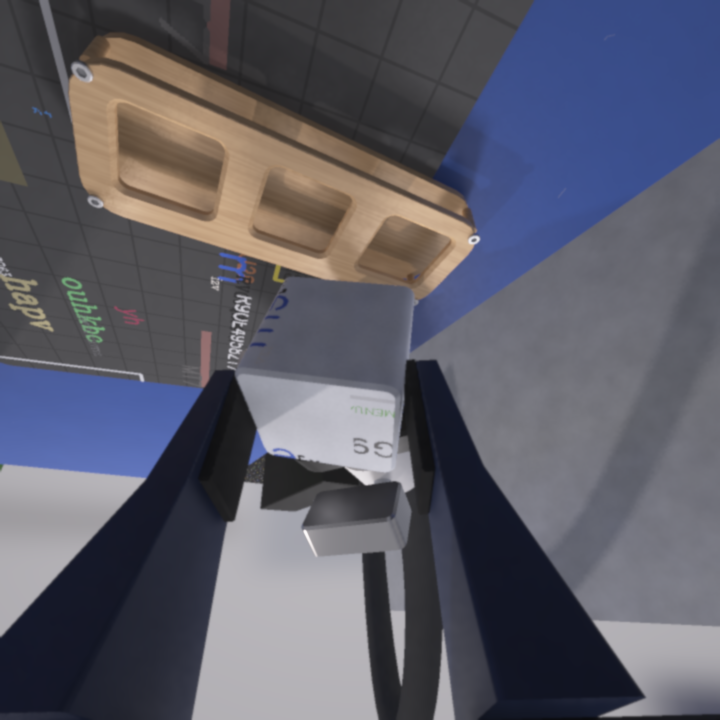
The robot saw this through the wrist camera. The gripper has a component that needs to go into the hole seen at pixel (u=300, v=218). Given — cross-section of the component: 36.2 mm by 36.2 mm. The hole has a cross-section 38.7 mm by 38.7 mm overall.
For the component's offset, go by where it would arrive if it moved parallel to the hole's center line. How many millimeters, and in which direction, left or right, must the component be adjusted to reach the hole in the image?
20 mm, left
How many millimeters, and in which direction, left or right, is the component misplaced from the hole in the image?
20 mm, right
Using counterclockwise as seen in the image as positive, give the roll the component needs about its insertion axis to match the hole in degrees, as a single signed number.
-29
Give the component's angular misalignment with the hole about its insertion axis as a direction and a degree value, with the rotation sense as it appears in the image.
anticlockwise 29 deg
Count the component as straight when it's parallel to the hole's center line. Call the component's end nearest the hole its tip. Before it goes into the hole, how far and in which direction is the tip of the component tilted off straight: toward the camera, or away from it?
11° away from the camera
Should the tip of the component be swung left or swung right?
It should be swung left.
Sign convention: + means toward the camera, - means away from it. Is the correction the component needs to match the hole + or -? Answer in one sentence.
The correction is -.
